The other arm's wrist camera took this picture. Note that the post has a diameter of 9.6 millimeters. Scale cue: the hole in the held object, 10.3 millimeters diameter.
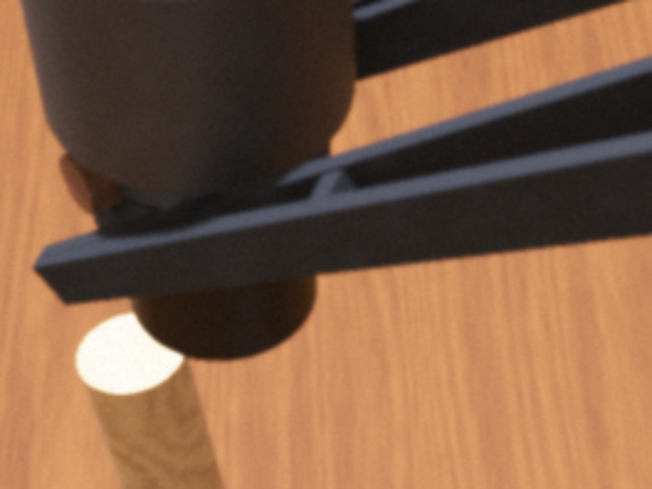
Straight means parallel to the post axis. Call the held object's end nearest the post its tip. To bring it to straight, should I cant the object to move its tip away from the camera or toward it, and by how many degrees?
Tip toward the camera, 4°
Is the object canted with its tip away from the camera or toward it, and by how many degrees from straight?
Tip away from the camera, 4°
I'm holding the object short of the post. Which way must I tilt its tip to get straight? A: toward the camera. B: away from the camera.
A
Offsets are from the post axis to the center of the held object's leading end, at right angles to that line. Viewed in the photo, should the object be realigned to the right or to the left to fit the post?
Left
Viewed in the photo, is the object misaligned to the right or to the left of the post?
Right
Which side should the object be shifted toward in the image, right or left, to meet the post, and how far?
Left, 9 mm
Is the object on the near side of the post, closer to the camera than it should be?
Yes
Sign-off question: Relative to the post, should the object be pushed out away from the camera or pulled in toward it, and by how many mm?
Out away from the camera, 7 mm
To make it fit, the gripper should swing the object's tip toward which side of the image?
Right
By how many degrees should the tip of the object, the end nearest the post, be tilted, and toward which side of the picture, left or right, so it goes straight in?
4° to the right
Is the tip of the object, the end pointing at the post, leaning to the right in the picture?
No
